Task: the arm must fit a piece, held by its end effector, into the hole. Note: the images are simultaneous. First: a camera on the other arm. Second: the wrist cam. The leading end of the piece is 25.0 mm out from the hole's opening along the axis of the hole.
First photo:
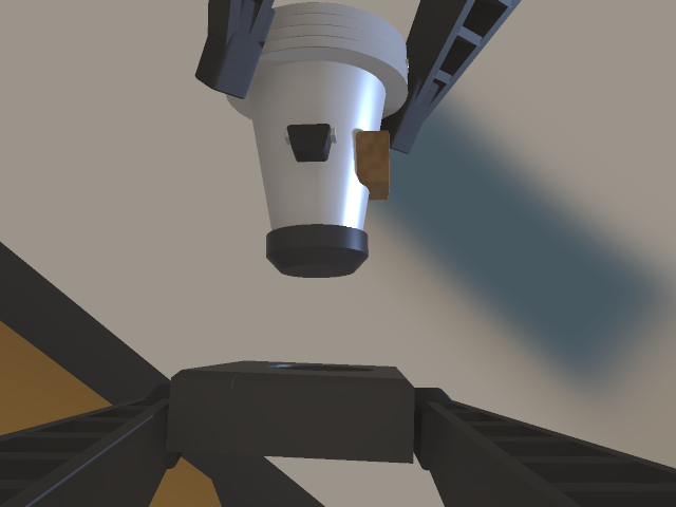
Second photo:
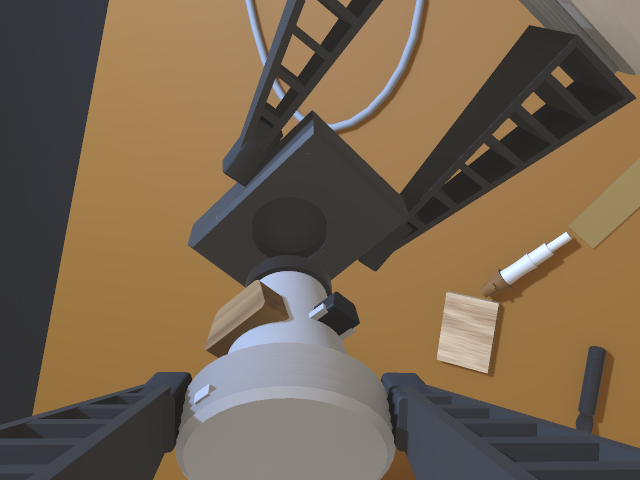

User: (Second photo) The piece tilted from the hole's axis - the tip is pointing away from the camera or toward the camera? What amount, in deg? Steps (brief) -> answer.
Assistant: If it were straight, the piece would be seen about 37° from end-on
It's seen about 41° from end-on
Its rear end leans 41 - 37 = 4° away from the camera, so its tip points toward the camera
So: 4 degrees toward
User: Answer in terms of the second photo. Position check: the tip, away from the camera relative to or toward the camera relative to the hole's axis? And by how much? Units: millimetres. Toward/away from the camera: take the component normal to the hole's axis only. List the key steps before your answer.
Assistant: The second photo: tip at (288, 280), hole at (289, 230)
The first photo: tip at (317, 271), hole at (320, 368)
Let g be the gap along the axis, d the offset away from the second photo's camera, and s the offset to the right in the second photo
s ≈ -0.1 mm
In the second photo it looks 15.9 mm out along the axis: 0.53 g + 0.85 d = 15.9
In the first photo it looks 25.1 mm out along the axis: 1.0 g + 0.04 d - 0.03 s = 25.1
Solving: g = 25.0 mm, d = 3.1 mm
So: 3.1 mm away
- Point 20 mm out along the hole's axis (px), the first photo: (324, 289)
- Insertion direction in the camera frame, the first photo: [-0.04, 0.99, -0.14]
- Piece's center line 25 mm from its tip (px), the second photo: (288, 337)
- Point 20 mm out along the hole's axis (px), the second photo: (289, 263)
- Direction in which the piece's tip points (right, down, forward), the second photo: [-0.03, -0.60, 0.80]
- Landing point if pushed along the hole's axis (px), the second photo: (289, 238)
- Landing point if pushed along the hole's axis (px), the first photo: (313, 367)
